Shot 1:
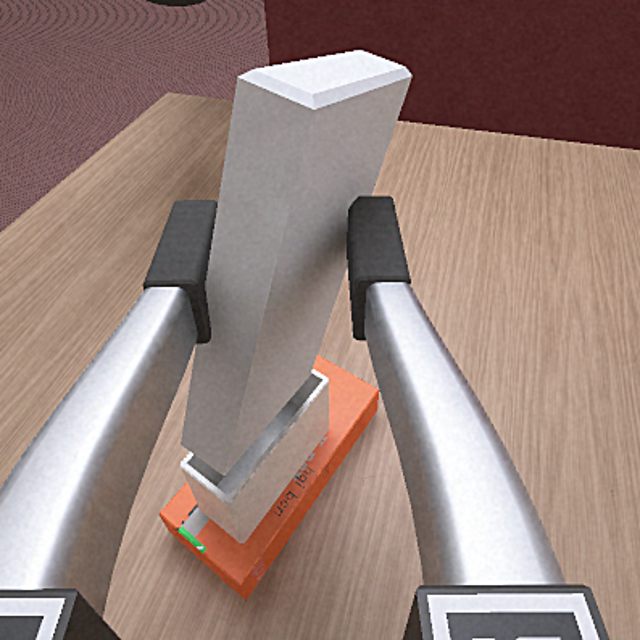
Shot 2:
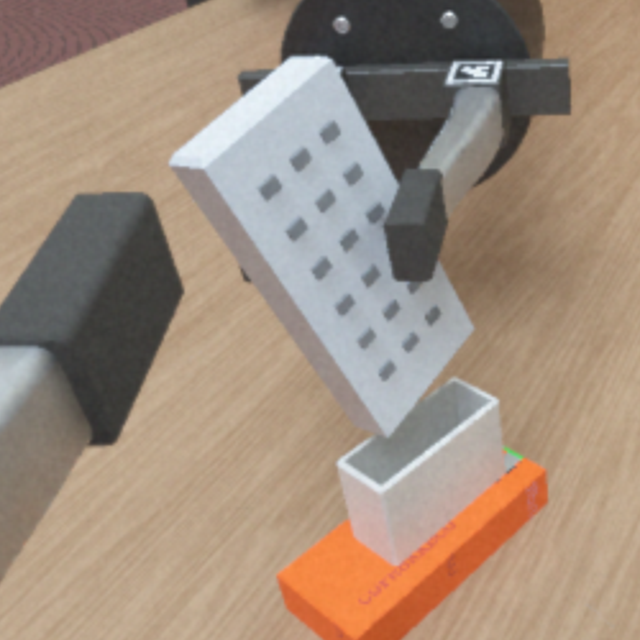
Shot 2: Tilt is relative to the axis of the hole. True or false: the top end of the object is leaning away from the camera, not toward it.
False

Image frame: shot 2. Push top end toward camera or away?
away

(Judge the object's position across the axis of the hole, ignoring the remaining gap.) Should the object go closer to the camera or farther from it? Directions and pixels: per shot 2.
Closer

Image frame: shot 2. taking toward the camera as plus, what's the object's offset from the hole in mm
-5.1 mm

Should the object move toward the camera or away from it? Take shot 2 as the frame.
toward

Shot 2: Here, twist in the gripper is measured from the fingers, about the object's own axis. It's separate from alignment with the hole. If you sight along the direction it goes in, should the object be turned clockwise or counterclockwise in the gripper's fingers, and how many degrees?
Counterclockwise, 30 degrees

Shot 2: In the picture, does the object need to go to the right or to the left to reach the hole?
It needs to go to the left.

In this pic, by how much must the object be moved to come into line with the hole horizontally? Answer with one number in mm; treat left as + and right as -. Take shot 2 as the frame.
+1.7 mm

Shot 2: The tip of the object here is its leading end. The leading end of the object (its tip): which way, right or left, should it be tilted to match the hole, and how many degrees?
Left, 17°

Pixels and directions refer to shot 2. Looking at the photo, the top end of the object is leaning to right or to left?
left

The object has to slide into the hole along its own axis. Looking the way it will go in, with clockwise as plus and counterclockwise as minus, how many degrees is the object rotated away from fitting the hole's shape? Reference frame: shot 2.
-5°
